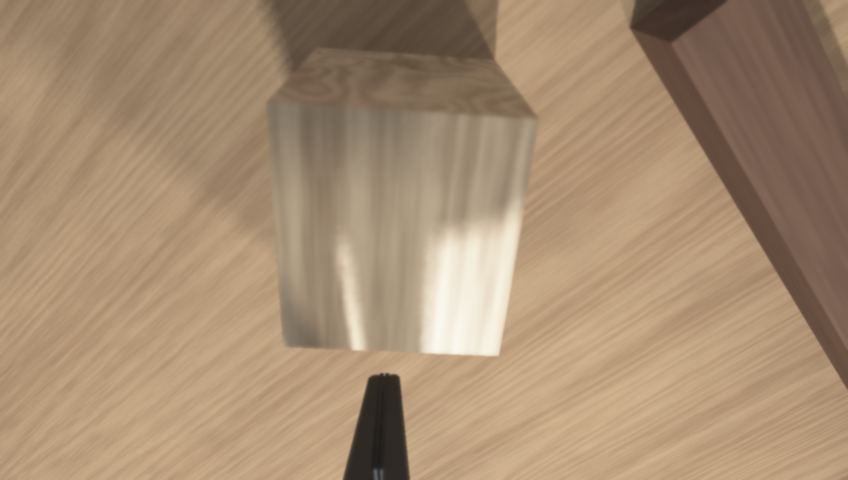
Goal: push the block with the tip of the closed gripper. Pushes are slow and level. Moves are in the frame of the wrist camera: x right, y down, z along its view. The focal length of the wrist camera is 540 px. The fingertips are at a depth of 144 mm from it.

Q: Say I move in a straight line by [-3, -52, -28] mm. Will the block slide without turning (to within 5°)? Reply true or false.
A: false

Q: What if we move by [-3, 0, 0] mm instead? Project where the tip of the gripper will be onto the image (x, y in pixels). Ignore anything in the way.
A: [375, 382]

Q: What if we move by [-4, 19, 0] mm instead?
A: [370, 454]

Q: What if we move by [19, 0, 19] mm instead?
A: [451, 367]
